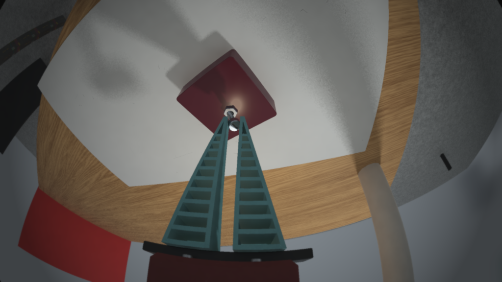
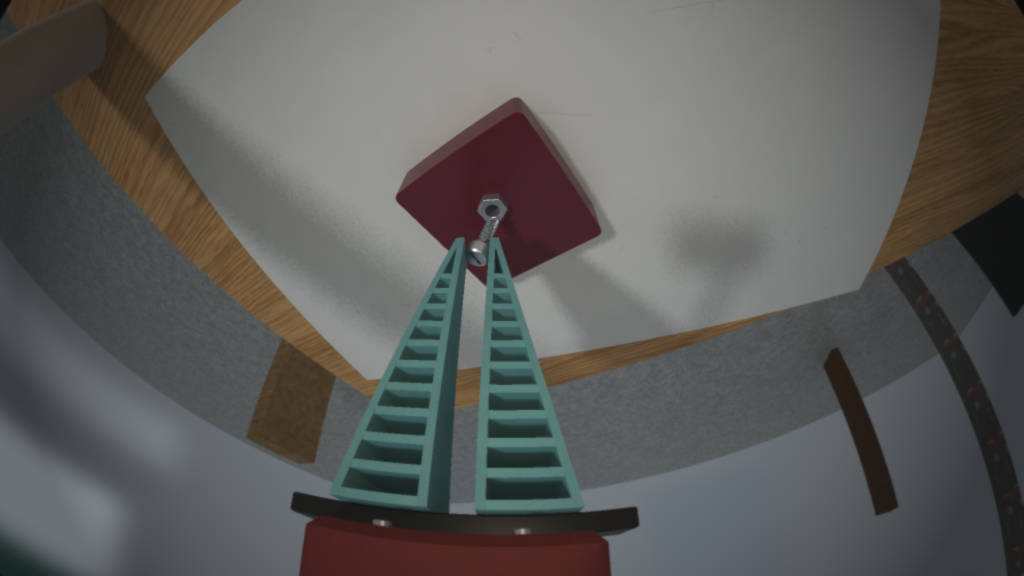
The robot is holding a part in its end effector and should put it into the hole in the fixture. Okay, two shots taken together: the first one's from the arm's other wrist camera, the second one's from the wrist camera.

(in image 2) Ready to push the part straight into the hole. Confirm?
No. Tilt the part's tail end 16° right and 9° closer to the camera, pivoting on its tip. Shift the part 0.9 mm left and 3.3 mm closer to the camera. Then guide it straight in.
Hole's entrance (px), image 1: (230, 113)
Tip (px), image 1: (229, 113)
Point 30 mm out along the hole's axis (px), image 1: (227, 133)
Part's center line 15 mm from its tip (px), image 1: (232, 120)
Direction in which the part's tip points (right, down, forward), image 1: [-0.30, -0.61, 0.74]
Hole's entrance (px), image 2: (492, 210)
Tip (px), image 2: (493, 220)
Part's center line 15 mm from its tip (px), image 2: (483, 242)
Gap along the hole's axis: 3.7 mm
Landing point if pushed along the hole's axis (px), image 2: (493, 216)
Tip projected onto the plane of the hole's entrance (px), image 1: (229, 111)
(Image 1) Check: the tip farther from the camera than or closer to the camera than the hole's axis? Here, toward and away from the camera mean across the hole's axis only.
Closer
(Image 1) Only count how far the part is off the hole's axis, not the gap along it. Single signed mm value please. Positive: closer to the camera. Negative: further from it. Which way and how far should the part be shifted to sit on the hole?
-3.2
